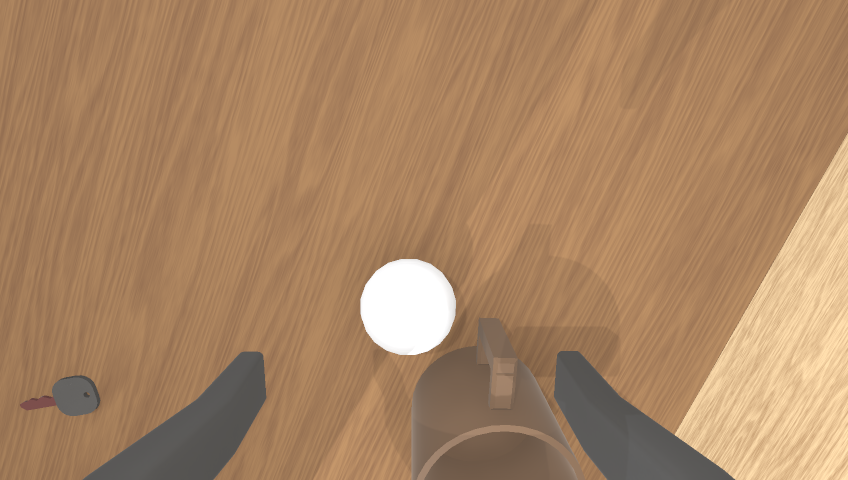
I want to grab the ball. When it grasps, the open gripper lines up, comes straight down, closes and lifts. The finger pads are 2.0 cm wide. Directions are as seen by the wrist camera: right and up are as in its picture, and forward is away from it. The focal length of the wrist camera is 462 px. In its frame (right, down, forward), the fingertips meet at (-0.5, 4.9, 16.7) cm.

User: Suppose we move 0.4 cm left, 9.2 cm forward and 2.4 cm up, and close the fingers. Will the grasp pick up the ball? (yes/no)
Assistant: yes

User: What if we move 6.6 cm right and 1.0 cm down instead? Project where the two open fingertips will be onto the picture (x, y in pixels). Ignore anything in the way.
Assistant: (449, 404) and (737, 402)

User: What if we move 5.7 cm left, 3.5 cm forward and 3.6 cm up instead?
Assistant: (162, 269) and (403, 269)
